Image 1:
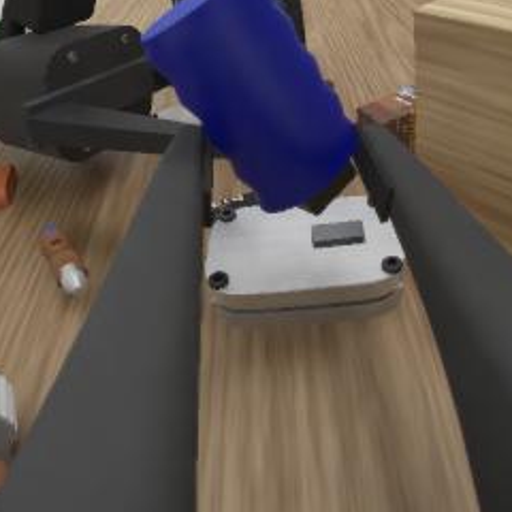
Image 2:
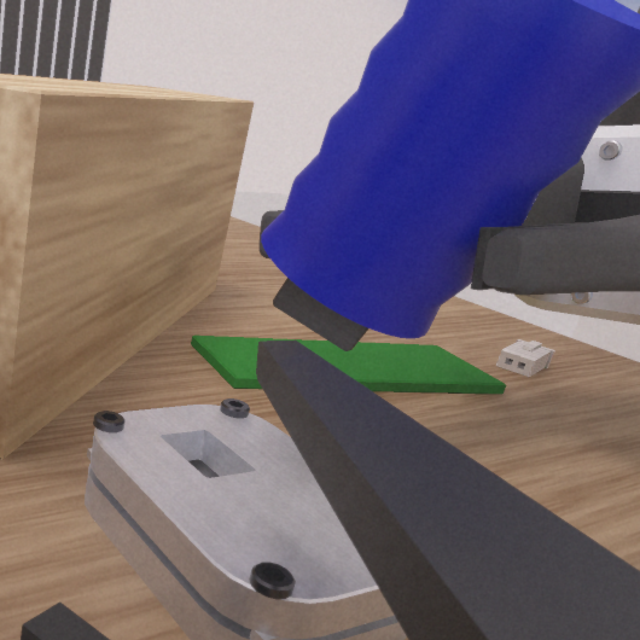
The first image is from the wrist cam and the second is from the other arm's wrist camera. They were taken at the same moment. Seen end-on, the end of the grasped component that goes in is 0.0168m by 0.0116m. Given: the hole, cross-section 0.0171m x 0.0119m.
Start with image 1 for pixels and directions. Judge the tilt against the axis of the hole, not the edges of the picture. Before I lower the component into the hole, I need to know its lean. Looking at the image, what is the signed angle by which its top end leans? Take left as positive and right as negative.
24°
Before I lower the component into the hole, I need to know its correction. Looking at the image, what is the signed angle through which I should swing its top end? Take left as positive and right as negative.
-24°
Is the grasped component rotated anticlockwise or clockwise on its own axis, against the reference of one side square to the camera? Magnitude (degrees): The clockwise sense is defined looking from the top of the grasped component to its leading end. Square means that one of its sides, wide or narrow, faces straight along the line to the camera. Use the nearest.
Anticlockwise, 21 degrees
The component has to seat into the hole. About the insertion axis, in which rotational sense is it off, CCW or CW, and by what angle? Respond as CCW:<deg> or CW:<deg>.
CCW:37
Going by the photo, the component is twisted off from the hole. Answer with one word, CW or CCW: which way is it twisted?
CCW
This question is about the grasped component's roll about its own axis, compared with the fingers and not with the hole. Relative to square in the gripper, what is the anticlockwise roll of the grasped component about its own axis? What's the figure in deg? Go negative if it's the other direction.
30
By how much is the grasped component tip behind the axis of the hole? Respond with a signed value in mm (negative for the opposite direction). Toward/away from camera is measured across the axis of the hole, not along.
-16.4
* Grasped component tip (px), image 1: (325, 190)
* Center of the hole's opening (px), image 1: (337, 234)
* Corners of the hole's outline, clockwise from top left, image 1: (310, 225), (361, 219), (366, 243), (312, 248)
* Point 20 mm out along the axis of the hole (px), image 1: (334, 183)
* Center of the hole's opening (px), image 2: (206, 452)
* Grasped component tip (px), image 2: (317, 315)
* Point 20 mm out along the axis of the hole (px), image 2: (227, 360)
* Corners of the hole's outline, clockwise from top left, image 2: (159, 435), (206, 429), (257, 470), (207, 478)
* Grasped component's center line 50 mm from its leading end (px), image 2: (500, 64)
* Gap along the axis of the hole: 29.6 mm
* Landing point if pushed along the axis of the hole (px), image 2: (281, 451)
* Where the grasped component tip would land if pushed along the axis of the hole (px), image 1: (331, 269)
